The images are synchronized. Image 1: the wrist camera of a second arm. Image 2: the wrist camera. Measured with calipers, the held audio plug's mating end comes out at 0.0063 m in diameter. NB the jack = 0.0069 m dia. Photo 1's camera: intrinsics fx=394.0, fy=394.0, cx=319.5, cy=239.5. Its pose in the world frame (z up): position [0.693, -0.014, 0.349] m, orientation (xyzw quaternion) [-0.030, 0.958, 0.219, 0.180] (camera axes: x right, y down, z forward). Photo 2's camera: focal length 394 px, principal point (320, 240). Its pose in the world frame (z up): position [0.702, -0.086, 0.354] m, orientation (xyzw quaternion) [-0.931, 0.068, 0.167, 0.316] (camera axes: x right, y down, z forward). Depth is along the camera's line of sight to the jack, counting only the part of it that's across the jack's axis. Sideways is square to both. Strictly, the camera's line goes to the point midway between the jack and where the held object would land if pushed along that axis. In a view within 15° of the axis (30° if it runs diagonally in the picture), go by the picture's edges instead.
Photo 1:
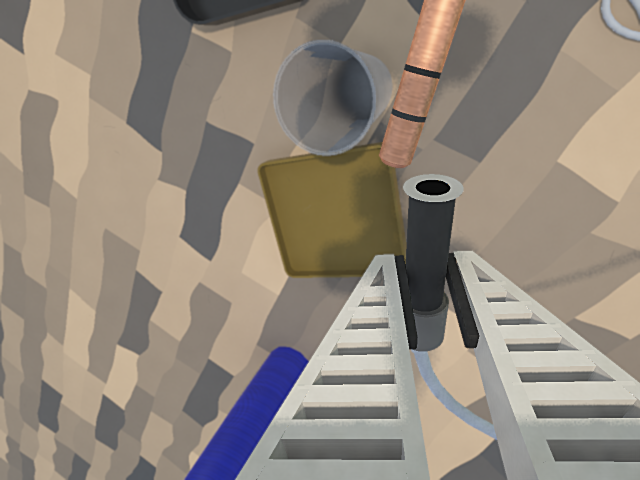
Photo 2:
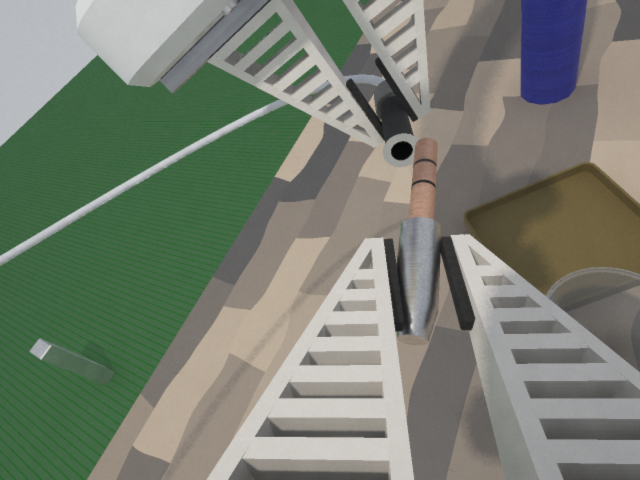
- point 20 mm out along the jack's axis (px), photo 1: (441, 85)
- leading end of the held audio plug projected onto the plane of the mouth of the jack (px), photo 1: (392, 192)
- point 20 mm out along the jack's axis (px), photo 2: (409, 187)
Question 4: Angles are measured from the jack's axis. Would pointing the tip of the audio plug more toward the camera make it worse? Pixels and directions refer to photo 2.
Yes
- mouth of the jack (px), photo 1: (432, 187)
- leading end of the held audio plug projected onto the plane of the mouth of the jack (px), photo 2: (423, 133)
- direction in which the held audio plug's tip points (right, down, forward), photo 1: [-0.21, 0.86, 0.47]
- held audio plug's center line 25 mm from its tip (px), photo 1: (438, 19)
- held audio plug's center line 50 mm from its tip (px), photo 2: (415, 301)
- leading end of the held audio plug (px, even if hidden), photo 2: (426, 143)
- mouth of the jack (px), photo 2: (401, 150)
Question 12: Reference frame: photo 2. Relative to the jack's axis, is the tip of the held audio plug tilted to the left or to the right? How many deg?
right, 14 degrees
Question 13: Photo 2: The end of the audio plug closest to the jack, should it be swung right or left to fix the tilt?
It should be swung left.
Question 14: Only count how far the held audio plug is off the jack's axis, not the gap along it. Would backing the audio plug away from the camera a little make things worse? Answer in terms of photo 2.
No
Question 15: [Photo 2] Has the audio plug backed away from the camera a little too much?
No
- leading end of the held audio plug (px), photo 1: (393, 163)
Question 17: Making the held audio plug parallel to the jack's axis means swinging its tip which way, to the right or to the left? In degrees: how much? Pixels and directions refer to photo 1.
right, 15 degrees
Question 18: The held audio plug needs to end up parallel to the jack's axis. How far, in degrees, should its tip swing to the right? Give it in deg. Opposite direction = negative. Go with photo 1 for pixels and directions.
15
